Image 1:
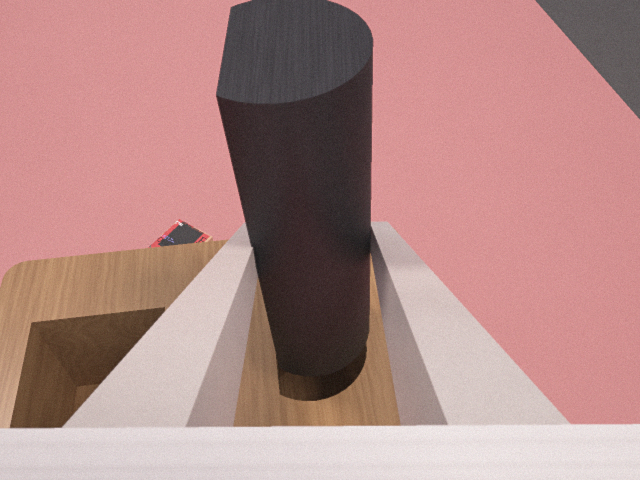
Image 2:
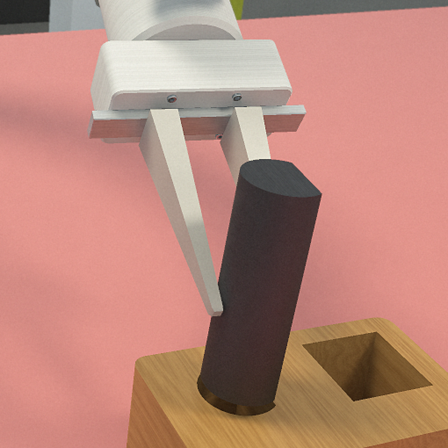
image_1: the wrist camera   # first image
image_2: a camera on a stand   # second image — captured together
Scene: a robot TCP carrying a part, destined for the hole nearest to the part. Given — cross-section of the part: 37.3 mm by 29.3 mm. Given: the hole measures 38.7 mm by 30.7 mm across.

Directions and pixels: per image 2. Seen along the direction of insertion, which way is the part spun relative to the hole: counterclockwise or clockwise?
It's spun clockwise.
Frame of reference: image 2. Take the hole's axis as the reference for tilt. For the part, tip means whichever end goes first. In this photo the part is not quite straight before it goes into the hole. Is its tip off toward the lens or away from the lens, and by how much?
Toward the lens, 2°
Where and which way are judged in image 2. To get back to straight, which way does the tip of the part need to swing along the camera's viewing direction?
Away from the camera
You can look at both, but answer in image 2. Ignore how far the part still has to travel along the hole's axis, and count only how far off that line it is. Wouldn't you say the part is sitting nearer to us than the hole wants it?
Yes
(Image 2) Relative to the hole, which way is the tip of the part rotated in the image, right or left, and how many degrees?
Left, 3 degrees
